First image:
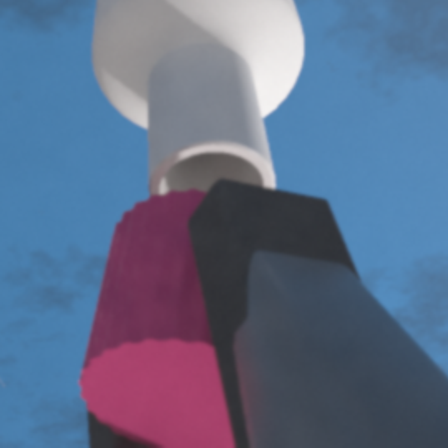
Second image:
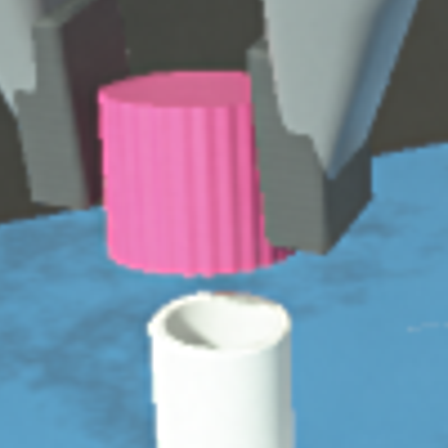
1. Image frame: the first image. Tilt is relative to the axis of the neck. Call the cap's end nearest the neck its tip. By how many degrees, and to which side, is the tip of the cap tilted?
9° to the right

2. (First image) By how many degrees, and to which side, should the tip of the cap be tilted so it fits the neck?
9° to the left

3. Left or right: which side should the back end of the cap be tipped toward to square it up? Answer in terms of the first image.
Right

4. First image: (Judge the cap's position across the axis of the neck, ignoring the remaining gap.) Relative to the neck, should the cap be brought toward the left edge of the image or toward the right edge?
It should be brought toward the right edge.

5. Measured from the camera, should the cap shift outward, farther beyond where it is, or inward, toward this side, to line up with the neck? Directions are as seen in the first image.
Inward

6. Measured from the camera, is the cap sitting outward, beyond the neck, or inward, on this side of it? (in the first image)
Outward

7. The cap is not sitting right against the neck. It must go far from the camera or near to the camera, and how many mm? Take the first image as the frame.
Near to the camera, by 1.2 mm.
